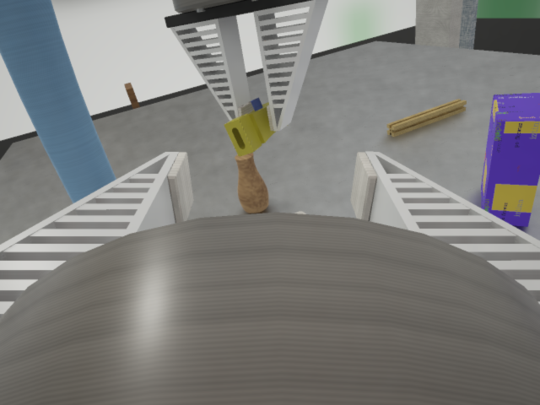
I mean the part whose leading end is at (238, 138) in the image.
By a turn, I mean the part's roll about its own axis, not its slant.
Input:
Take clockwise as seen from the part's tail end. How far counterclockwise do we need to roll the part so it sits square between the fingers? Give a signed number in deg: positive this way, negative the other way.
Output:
16.1
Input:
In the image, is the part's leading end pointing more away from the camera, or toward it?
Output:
toward
